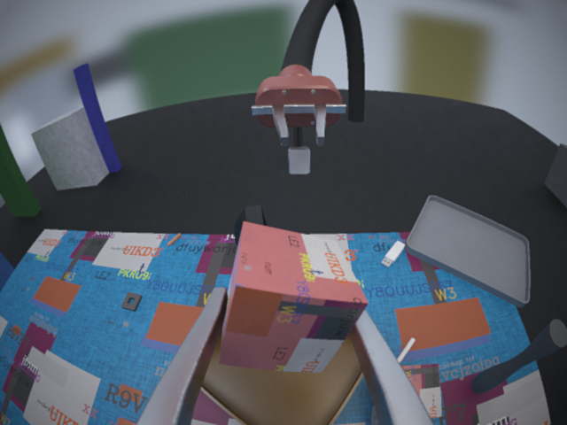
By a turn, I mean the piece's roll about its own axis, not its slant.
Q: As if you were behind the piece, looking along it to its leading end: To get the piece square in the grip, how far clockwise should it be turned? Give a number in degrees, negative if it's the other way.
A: -16
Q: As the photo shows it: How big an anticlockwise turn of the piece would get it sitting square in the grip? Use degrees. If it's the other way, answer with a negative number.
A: 16
